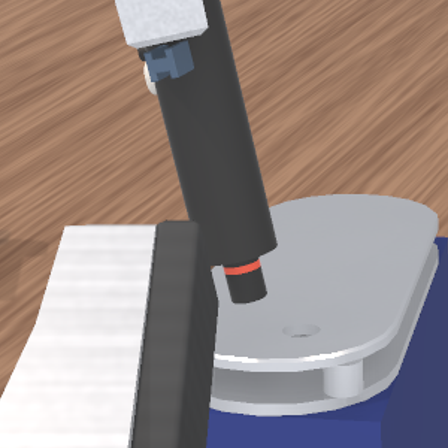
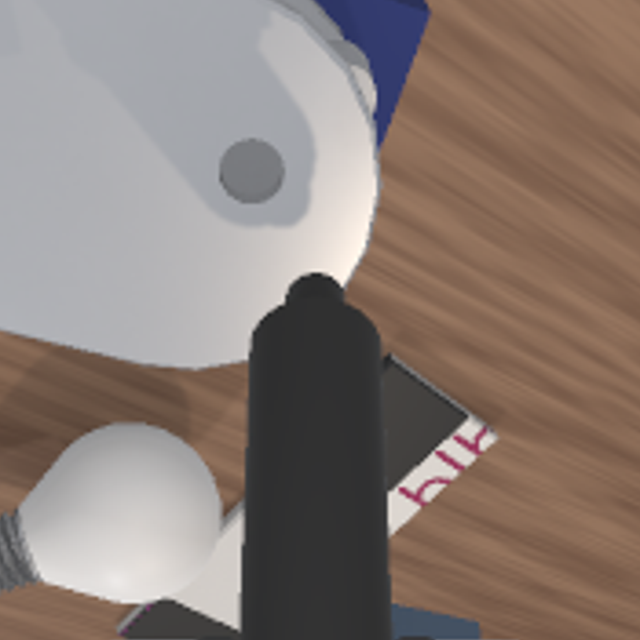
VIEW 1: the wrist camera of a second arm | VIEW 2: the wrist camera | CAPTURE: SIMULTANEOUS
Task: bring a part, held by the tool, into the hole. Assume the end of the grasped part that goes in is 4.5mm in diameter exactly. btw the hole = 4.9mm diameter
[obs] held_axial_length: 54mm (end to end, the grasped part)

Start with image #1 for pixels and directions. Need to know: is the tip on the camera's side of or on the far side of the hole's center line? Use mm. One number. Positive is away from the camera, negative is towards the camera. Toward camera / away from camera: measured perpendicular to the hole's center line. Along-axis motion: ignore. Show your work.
Image #1: tip at (249, 298), hole at (301, 330)
Image #2: tip at (315, 296), hole at (251, 172)
Let g be the gap along the axis, d the offset away from image #1's camera, and s the offset to the right in image #1
s ≈ -6.2 mm
In image #1 it looks 4.2 mm out along the axis: 0.93 g + 0.36 d + 0.01 s = 4.2
In image #2 it looks 3.8 mm across the axis (right is positive): -0.99 d + 0.15 s = 3.8
Solving: g = 6.4 mm, d = -4.8 mm
Final answer: -4.8
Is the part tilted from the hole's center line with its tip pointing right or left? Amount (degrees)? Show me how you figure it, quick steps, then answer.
Tip at (249, 298)
30 mm back along its center line: (190, 54)
If it were straight, that would be at (236, 51)
The difference has a component of 46.8 px left
At about 8.78 px/mm, that's 46.8 / 8.78 = 5.3 mm
Its tail end leans asin(5.3 / 30) = 10° that way, so its tip points right
Final answer: right, 10°
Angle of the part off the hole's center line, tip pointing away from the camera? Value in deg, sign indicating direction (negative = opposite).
-4
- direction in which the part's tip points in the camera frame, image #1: [0.19, 0.93, 0.32]
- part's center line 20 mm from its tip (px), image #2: (315, 498)
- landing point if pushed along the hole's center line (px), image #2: (309, 253)
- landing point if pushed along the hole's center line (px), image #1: (252, 346)
